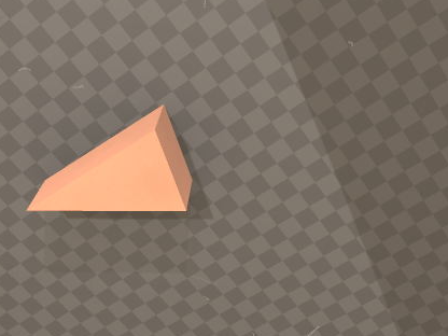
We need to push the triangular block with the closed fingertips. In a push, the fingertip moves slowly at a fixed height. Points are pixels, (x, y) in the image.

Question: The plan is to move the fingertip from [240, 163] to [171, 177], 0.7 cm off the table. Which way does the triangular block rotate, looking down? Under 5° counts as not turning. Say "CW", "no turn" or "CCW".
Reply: CW
